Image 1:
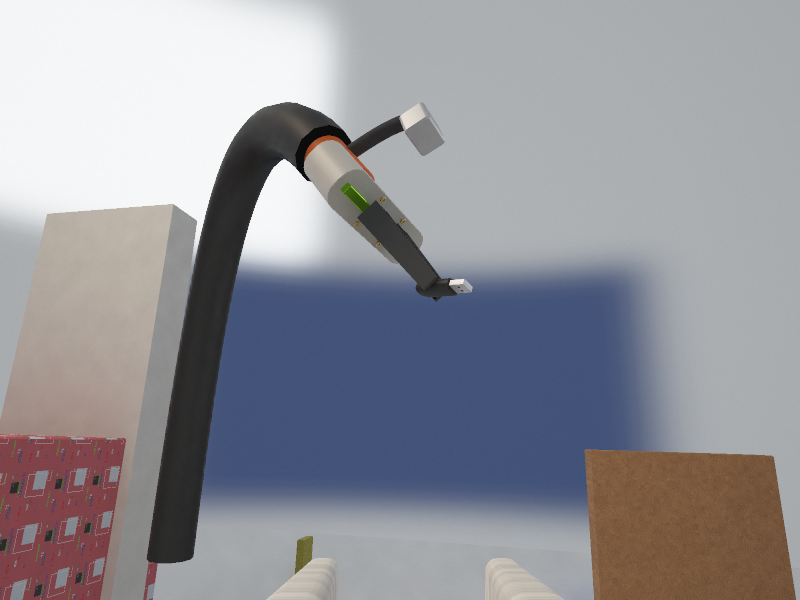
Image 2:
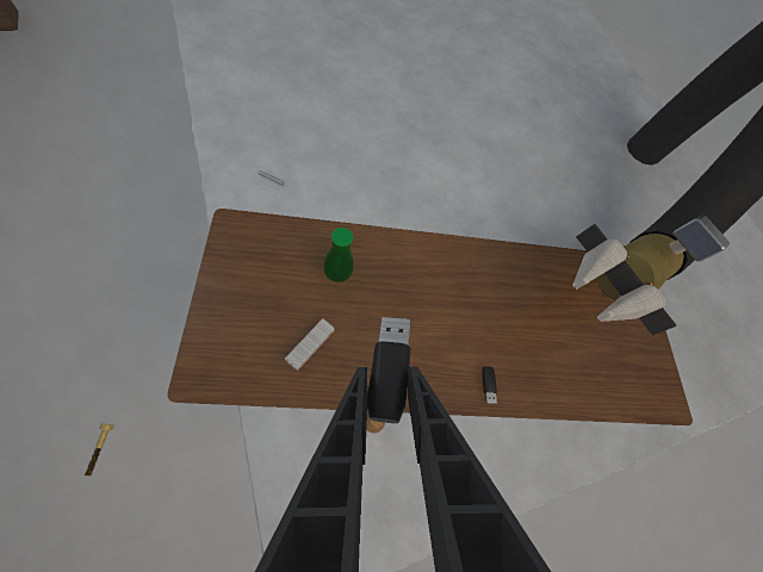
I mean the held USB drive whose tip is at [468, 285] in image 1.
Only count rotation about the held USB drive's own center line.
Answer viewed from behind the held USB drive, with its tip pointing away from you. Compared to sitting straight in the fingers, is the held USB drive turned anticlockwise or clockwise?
anticlockwise
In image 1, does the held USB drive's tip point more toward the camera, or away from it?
toward
